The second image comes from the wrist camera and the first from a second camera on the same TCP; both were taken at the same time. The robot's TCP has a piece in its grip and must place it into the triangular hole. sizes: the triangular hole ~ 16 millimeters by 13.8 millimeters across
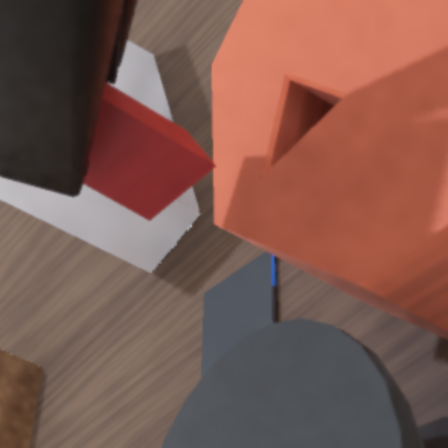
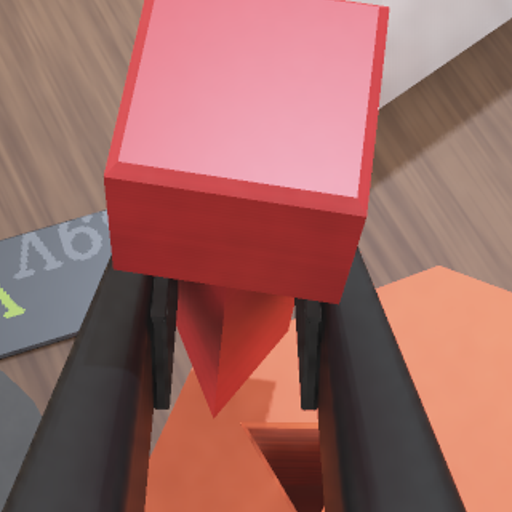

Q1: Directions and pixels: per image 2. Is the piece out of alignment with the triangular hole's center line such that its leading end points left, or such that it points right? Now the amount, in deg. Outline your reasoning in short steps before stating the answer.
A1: Leading end at (224, 353)
50 mm back along its center line: (246, 146)
If it were straight, that would be at (226, 144)
The difference has a component of 20.6 px right
At about 11.2 px/mm, that's 20.6 / 11.2 = 1.8 mm
Its tail end leans asin(1.8 / 50) = 2° that way, so its leading end points left
Answer: 2° left
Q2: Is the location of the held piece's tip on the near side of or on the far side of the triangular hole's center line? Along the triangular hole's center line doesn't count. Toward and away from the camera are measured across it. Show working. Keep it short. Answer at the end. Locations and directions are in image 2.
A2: Image 2: leading end at (224, 353), triangular hole at (308, 461)
Image 1: leading end at (183, 172), triangular hole at (296, 114)
Let g be the gap along the axis, d the offset away from image 2's camera, and s the offset to the right in image 2
s ≈ -12.3 mm
In image 2 it looks 10.6 mm out along the axis: 0.29 g + 0.95 d + 0.13 s = 10.6
In image 1 it looks 9.6 mm out along the axis: 0.87 g + 0.44 d + 0.23 s = 9.6
Solving: g = 9.2 mm, d = 10.0 mm
Answer: far side
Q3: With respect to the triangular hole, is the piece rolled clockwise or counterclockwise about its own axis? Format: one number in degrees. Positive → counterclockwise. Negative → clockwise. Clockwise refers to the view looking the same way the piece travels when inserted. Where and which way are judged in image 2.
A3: -8
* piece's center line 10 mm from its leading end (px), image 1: (128, 139)
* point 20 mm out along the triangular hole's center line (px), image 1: (186, 50)
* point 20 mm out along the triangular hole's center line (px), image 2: (320, 410)
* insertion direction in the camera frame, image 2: [0.00, 0.45, 0.89]
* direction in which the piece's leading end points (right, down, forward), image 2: [-0.04, 0.45, 0.89]
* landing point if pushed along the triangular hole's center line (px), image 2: (224, 378)
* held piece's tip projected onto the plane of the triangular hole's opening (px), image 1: (233, 198)
